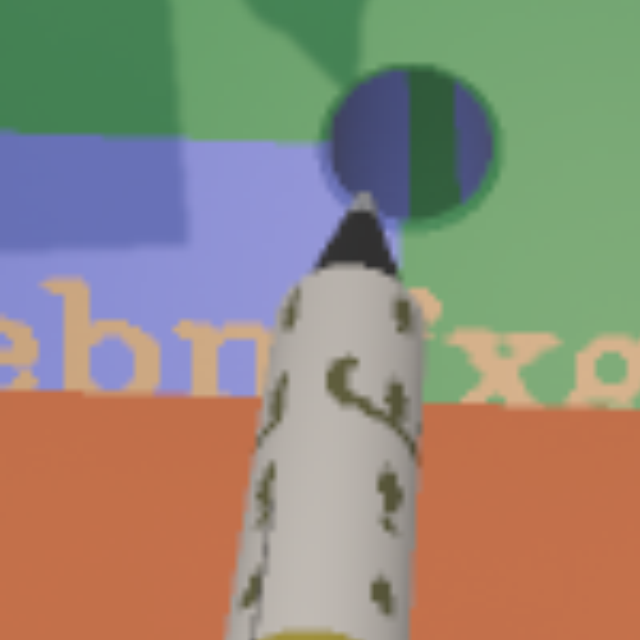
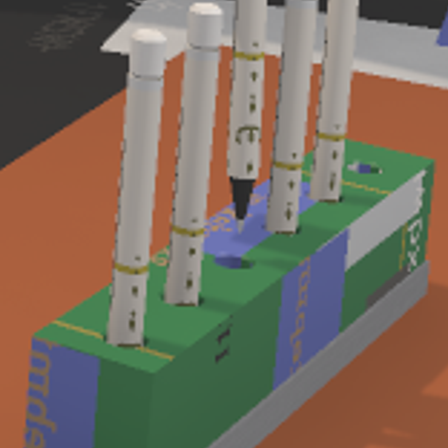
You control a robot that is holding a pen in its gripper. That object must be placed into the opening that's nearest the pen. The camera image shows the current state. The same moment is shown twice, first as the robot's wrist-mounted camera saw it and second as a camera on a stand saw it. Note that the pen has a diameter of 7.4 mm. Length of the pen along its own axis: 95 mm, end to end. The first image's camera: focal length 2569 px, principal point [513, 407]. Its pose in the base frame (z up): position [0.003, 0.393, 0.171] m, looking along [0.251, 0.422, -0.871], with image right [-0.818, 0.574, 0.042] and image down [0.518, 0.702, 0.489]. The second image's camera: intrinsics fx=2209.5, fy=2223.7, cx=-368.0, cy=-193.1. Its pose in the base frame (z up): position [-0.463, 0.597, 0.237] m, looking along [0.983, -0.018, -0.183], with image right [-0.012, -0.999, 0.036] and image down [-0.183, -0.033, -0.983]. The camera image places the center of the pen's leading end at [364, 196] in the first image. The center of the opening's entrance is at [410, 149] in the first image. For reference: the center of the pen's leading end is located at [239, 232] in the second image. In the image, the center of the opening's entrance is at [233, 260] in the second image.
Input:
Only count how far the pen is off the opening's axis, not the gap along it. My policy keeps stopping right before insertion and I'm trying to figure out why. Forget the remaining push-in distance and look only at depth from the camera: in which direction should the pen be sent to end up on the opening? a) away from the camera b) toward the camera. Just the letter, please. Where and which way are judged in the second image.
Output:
b

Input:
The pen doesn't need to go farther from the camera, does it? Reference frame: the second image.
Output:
No, it doesn't.

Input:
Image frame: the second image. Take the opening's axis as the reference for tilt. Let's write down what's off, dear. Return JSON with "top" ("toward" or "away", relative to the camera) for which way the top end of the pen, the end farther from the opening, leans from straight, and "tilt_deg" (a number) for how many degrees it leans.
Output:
{"top": "away", "tilt_deg": 3.2}

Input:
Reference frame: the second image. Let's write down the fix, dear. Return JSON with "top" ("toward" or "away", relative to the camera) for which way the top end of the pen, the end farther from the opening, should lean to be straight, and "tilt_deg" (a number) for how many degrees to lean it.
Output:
{"top": "toward", "tilt_deg": 3.2}

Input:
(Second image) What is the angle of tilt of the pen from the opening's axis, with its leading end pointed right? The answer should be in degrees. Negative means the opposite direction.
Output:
+2.2

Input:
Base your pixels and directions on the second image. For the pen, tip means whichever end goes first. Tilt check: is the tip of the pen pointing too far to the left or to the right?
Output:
right
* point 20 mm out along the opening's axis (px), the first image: [413, 314]
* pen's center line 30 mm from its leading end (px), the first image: [330, 518]
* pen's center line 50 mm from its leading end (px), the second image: [249, 26]
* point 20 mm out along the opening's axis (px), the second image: [240, 181]
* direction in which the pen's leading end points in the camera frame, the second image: [-0.01, 0.99, 0.12]
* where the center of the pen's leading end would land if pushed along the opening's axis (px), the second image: [237, 257]
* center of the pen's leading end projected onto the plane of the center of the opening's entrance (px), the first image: [365, 148]
